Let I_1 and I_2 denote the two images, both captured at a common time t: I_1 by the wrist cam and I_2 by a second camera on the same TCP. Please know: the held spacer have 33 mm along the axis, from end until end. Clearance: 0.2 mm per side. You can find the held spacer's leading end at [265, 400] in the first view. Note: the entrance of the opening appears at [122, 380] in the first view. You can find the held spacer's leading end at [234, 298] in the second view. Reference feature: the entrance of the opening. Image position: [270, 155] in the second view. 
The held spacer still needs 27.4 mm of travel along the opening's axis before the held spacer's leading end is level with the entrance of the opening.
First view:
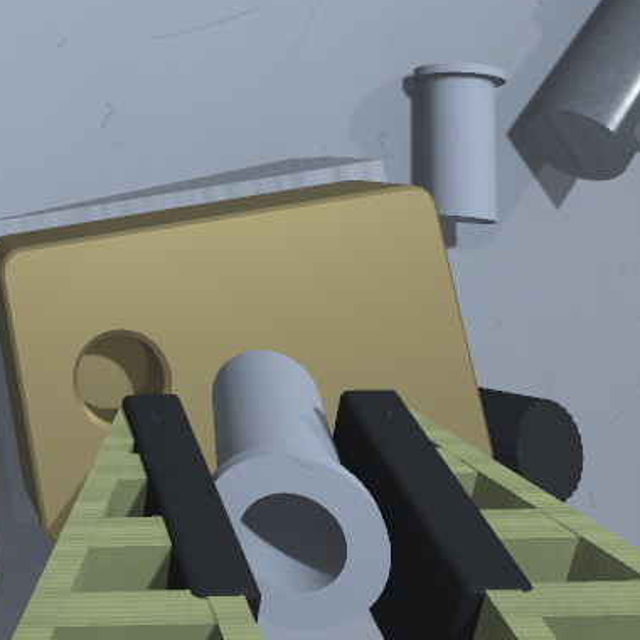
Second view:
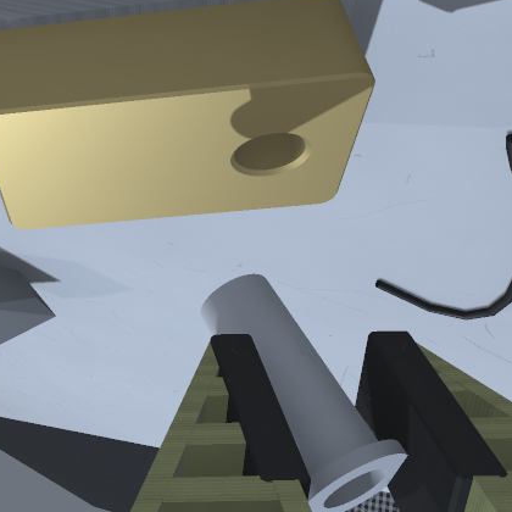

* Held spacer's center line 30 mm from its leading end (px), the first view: [288, 527]
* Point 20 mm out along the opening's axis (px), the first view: [158, 415]
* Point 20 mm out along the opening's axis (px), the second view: [297, 248]
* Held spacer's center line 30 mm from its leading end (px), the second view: [342, 469]
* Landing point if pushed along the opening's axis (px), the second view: [205, 166]
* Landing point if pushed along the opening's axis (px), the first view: [198, 355]

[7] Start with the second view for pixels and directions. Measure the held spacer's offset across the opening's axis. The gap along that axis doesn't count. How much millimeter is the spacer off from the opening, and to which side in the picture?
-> 12.9 mm to the left

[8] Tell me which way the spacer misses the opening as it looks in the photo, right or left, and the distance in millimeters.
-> Left, 12.9 millimeters

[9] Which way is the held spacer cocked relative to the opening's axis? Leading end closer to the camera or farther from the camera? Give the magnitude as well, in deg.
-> Farther, 5°

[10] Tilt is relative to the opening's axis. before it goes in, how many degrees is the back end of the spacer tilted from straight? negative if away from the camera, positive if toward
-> +5°

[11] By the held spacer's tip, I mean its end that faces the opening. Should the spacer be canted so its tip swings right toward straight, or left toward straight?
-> Right

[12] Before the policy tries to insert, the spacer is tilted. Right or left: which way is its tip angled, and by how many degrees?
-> Left, 20 degrees

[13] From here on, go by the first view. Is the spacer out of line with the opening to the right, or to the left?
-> right

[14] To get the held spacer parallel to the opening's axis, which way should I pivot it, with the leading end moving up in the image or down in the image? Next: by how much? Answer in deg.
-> Down, 11°

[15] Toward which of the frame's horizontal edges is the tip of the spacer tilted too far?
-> Toward the top edge
